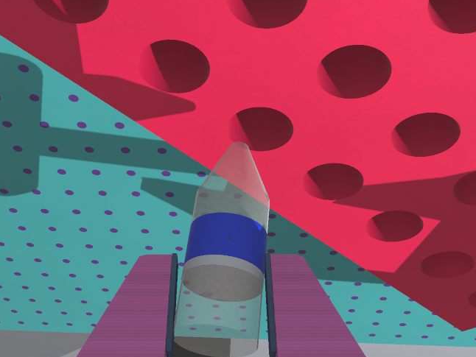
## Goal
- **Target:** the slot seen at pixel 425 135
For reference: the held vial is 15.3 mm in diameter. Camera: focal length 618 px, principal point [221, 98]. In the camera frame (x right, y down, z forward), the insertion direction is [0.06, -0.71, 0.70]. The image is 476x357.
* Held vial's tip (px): [239, 147]
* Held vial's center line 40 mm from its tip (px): [216, 324]
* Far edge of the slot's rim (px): [424, 156]
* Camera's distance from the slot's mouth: 15.4 cm

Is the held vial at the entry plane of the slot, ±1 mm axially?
No
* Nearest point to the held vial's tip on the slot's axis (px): [433, 171]
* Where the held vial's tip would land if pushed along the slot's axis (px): [241, 112]

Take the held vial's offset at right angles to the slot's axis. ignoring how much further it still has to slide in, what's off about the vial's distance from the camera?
it's too close

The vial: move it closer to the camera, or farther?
Farther

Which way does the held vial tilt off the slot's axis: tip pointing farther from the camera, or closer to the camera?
Closer

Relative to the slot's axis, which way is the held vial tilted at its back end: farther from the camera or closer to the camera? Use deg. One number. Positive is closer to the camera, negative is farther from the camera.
-2

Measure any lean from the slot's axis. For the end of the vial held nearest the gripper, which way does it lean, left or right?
left
